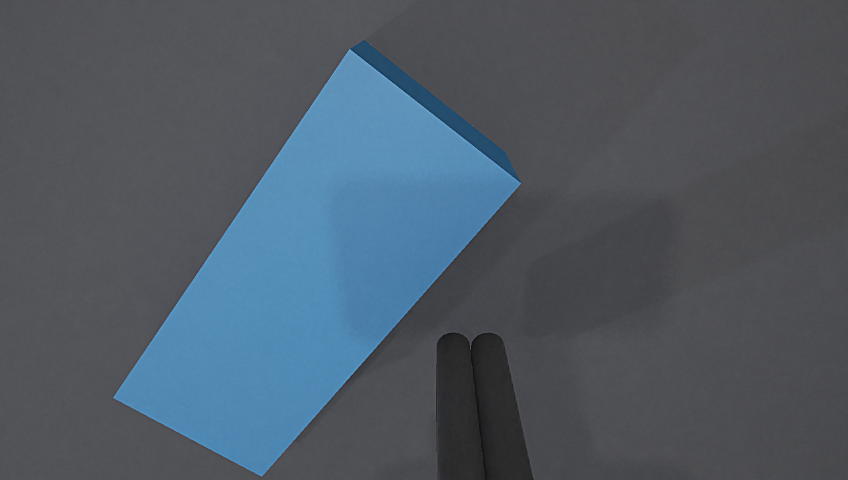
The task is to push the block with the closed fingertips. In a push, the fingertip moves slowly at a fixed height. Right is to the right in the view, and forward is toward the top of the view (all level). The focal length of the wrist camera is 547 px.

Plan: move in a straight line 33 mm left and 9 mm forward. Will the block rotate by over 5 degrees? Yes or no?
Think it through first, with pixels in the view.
The push goes from [469, 371] to [305, 331].
In the view, it goes mostly left.
The center of mass is at [308, 275].
The push's line passes below the center of mass.
Pushing left, below the center of mass, turns it clockwise.
Answer: Yes
